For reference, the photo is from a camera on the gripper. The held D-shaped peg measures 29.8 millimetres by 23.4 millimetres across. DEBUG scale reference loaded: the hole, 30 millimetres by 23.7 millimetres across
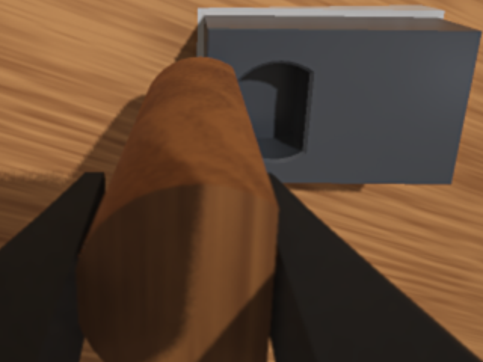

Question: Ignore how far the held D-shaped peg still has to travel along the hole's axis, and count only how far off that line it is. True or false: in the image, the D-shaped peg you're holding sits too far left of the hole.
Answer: True
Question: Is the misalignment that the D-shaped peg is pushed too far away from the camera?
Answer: No
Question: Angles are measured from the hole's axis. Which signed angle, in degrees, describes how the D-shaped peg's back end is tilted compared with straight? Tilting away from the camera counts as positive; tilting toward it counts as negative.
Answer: -3°
